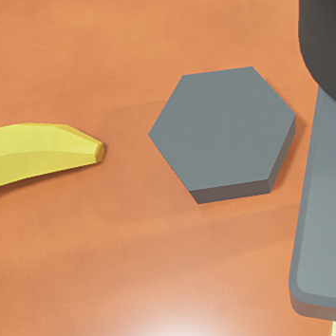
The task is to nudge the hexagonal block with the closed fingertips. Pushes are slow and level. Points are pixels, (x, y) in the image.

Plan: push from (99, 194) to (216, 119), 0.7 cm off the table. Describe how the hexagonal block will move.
It slides, and turns clockwise by about 30° (seen from above).
